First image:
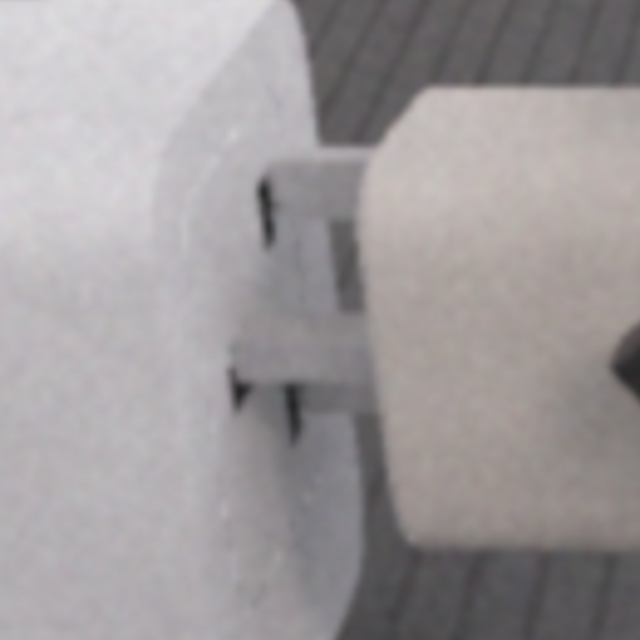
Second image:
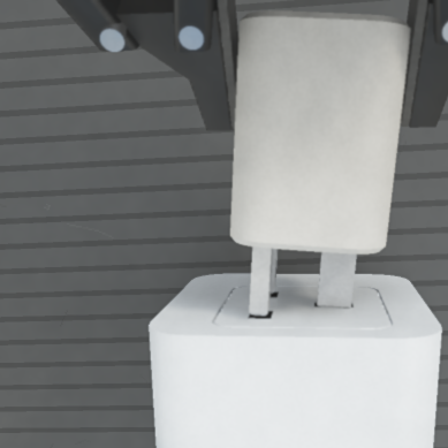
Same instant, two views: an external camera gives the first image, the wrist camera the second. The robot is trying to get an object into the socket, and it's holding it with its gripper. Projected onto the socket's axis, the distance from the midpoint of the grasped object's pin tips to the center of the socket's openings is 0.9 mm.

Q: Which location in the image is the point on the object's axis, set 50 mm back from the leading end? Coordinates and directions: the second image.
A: (320, 80)

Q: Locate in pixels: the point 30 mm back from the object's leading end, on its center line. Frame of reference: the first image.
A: (551, 319)

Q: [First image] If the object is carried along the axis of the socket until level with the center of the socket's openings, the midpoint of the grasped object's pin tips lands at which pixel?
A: (254, 316)

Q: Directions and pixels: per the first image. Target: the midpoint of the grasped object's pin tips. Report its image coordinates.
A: (263, 316)

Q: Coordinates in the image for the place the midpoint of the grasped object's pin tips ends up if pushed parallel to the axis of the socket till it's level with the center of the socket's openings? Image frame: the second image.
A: (302, 307)

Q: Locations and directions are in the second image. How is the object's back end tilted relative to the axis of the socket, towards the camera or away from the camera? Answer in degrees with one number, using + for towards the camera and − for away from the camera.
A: 1

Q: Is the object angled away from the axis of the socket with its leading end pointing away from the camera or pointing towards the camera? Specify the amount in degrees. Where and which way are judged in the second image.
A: Away, 1°

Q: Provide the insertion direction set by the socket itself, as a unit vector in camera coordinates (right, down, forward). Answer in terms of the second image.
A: [0.01, 0.96, 0.29]

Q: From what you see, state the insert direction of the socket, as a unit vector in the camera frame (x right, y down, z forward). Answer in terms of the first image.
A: [-1.00, 0.00, 0.03]

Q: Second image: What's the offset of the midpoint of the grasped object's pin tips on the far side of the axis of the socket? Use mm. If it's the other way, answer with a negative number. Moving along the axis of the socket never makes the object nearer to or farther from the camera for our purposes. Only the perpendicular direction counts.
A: -3.3

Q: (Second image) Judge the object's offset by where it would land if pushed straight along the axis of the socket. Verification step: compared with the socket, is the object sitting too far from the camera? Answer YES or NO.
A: NO

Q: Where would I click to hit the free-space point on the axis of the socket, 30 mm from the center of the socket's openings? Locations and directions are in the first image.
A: (548, 345)

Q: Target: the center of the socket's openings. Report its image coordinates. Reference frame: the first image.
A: (259, 346)

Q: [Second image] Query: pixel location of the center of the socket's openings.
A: (303, 304)

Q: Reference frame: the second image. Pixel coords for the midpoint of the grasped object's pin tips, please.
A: (302, 303)

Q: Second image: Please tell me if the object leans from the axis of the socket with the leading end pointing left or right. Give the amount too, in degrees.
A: Left, 4°

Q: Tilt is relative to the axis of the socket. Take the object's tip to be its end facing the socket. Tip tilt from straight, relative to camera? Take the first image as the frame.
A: 4° away from the camera.
